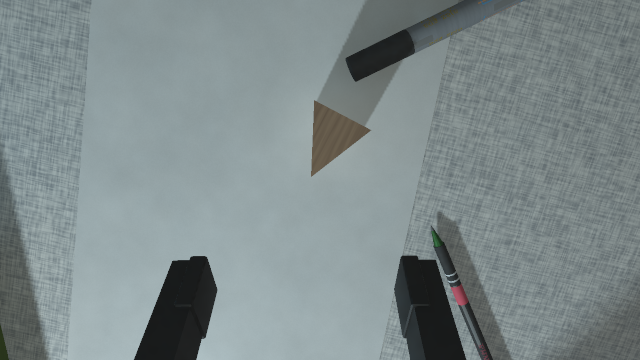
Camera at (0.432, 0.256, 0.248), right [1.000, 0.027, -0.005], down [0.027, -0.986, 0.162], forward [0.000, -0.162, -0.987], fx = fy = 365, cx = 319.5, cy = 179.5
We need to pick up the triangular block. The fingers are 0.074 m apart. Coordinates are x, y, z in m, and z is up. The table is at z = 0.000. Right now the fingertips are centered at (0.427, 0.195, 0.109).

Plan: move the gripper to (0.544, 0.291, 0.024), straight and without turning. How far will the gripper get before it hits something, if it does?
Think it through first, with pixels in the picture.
Path of the gripper's tip: (304, 273) to (514, 64)
Height above the table: 0.109 m to 0.024 m
Nothing is in the way.
Answer: All the way

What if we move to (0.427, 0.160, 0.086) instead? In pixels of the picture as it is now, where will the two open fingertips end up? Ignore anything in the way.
(228, 321) and (382, 321)

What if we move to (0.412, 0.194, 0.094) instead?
(189, 260) and (356, 259)

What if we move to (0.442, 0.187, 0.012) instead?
(279, 225) and (389, 224)

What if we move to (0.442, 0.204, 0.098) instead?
(256, 243) and (429, 242)

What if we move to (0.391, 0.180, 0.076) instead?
(161, 271) and (310, 271)

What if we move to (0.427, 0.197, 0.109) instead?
(212, 269) and (397, 268)

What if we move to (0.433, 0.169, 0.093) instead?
(238, 313) and (400, 313)
